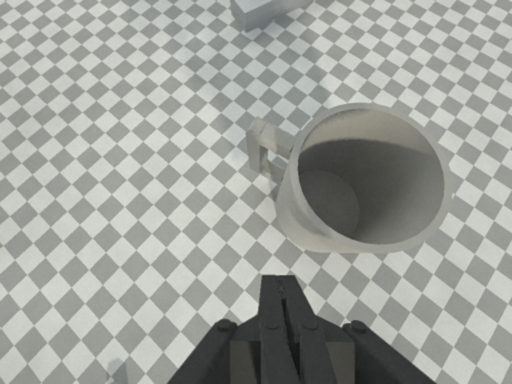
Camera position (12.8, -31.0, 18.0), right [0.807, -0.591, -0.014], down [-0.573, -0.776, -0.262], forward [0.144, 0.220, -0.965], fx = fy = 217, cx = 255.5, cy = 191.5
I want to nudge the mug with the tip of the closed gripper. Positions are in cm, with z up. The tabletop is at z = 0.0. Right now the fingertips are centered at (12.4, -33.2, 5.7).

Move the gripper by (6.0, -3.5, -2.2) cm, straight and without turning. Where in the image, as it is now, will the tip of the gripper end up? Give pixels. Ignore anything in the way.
(385, 272)

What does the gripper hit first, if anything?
Nothing

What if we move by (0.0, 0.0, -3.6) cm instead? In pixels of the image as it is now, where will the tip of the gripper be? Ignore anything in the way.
(273, 281)

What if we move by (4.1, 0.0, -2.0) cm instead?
(326, 244)

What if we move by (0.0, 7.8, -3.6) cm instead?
(211, 192)

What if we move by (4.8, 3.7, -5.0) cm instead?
(291, 202)

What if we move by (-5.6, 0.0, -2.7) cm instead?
(200, 342)
